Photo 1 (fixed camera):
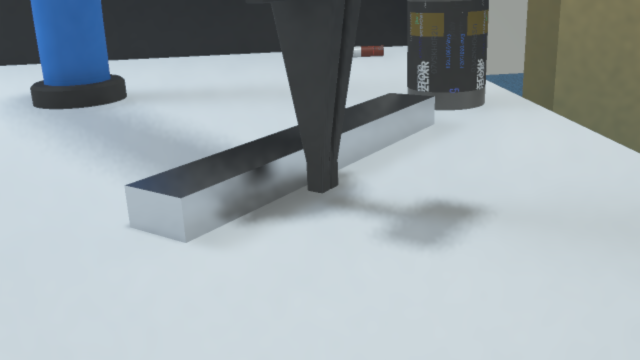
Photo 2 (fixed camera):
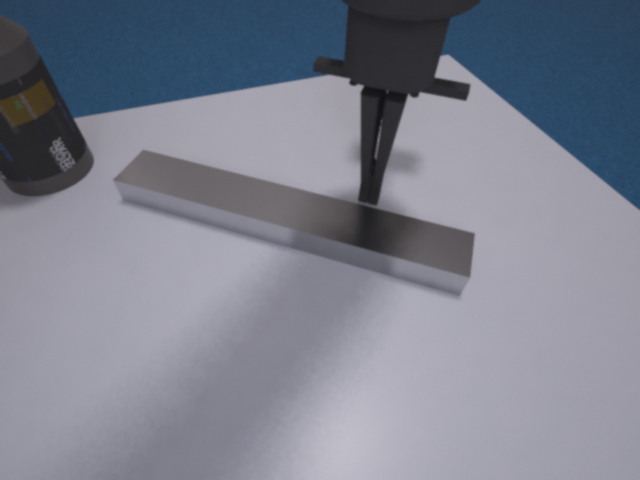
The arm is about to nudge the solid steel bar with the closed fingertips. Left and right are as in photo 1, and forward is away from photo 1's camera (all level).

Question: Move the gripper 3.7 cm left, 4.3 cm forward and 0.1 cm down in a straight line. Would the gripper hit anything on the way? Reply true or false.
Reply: true
